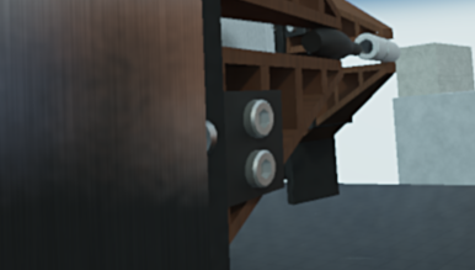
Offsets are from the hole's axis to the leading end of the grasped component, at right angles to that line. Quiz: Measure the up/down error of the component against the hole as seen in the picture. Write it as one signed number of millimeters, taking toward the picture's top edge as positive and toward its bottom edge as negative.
-1.1 mm

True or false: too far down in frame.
True

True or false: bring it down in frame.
False

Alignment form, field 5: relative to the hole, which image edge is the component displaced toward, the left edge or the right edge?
Left edge

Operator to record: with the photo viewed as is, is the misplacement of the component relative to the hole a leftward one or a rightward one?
Leftward

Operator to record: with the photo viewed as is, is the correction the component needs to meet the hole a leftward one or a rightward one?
Rightward
